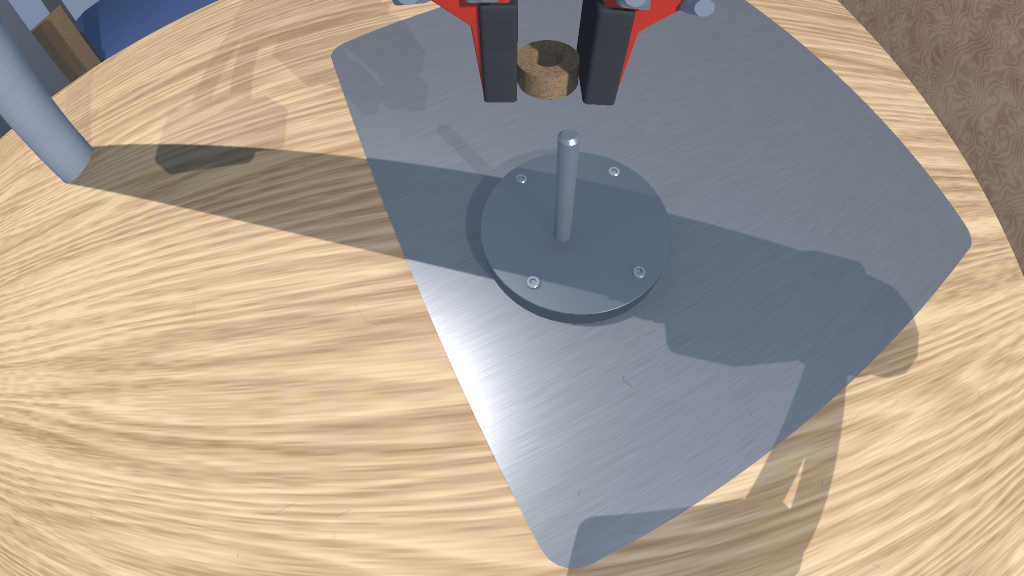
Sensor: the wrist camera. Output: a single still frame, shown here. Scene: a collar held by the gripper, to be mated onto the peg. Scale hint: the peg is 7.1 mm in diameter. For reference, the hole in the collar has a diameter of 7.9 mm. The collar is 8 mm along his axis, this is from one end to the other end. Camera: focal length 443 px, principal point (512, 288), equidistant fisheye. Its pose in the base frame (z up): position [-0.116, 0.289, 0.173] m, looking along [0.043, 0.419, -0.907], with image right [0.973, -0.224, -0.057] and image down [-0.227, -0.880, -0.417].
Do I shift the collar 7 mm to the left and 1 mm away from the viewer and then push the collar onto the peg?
No. That move goes the wrong way. Swing the collar's rear end 2.1° away from the viewer, pivoting on its lower end. Shift the collar 7 mm to the right and 1 mm away from the viewer. Then push it straight on.
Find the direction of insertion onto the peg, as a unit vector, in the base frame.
[0.00, 0.00, -1.00]
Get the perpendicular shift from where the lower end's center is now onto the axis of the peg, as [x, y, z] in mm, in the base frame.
[6.6, -1.1, 0.0]
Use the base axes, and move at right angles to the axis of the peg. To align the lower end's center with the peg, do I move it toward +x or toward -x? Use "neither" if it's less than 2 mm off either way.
+x
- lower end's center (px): (547, 80)
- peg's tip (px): (569, 134)
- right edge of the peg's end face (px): (576, 135)
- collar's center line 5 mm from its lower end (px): (547, 66)
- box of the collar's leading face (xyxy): [517, 62, 578, 100]
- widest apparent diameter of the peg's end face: 15 px
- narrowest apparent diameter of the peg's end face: 10 px
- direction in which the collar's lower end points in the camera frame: [0.06, 0.38, 0.92]
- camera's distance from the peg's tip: 14.1 cm
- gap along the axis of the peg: 22 mm
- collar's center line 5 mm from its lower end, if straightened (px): (547, 66)
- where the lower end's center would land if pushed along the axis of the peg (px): (547, 135)
